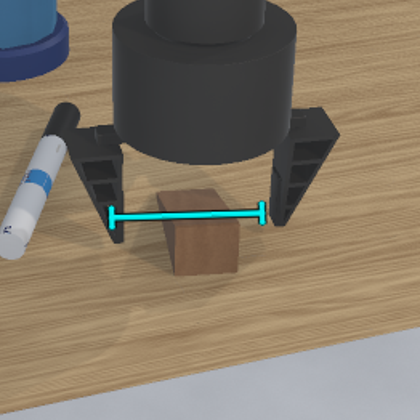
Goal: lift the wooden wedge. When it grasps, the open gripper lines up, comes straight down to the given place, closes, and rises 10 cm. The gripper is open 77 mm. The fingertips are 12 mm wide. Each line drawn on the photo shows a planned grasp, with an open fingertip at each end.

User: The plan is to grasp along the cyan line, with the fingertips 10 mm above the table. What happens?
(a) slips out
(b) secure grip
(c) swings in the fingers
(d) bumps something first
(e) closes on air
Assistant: b
